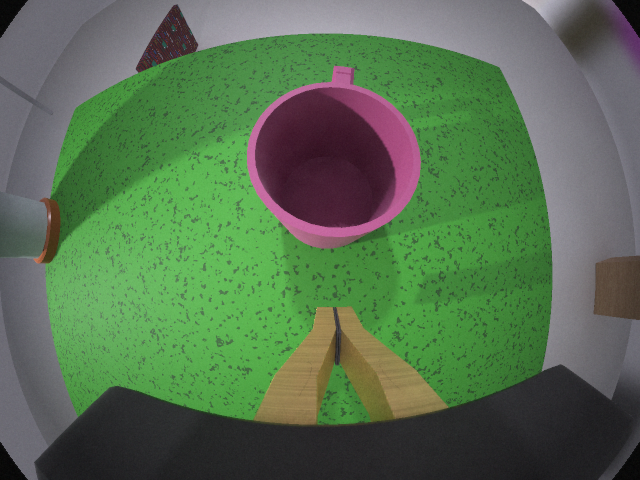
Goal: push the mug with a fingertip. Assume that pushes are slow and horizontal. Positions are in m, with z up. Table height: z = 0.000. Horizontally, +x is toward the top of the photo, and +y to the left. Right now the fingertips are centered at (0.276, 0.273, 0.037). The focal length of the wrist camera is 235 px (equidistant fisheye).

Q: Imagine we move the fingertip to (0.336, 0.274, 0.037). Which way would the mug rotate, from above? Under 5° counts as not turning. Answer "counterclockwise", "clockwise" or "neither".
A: neither

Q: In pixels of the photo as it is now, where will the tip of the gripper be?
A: (332, 219)

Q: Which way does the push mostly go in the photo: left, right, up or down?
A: up

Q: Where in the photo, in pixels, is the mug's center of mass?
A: (330, 174)

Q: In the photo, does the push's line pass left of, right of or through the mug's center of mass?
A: Through it
